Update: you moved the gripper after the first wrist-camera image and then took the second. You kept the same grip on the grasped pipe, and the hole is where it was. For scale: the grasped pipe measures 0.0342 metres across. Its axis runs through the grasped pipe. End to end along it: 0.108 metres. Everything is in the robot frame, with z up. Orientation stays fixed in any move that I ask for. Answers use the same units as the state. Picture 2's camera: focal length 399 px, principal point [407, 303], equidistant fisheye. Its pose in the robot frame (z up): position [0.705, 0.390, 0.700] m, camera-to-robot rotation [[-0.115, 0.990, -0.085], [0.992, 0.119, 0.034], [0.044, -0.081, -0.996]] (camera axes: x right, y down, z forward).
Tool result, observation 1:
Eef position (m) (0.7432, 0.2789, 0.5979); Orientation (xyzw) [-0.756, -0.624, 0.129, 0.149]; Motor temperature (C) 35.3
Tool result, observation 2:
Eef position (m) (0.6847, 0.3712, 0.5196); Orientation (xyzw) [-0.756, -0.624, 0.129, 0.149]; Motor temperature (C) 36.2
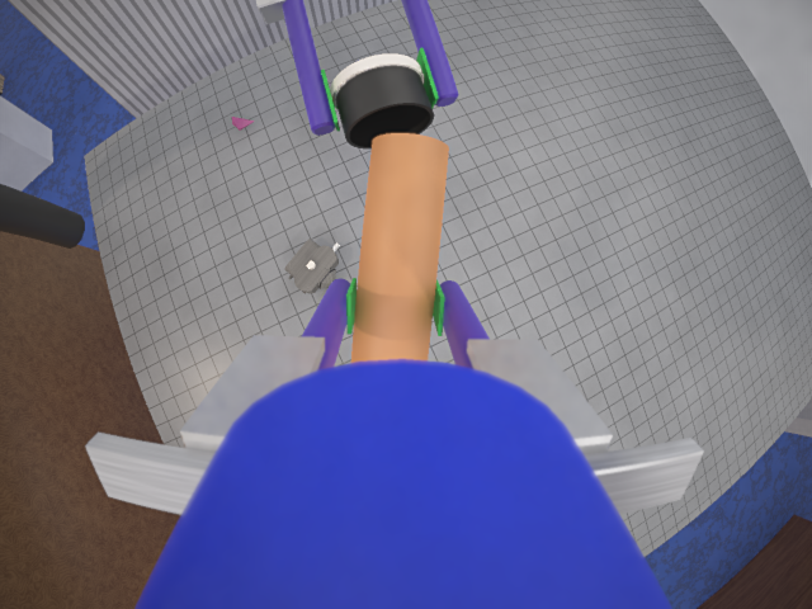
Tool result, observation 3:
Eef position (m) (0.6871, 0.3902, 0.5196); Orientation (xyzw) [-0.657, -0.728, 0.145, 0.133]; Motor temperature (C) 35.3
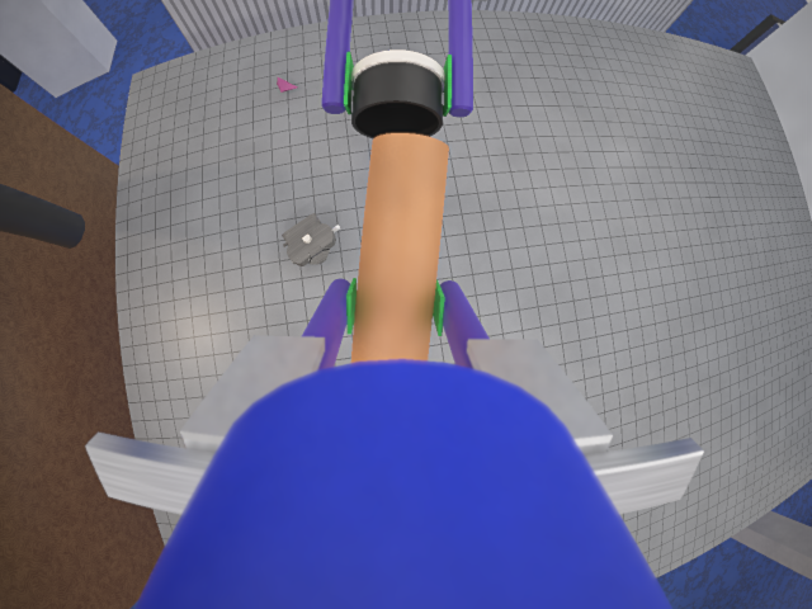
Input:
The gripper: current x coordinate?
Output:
0.6871 m
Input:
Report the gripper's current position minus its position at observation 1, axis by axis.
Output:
(-0.0561, 0.1113, -0.0783)
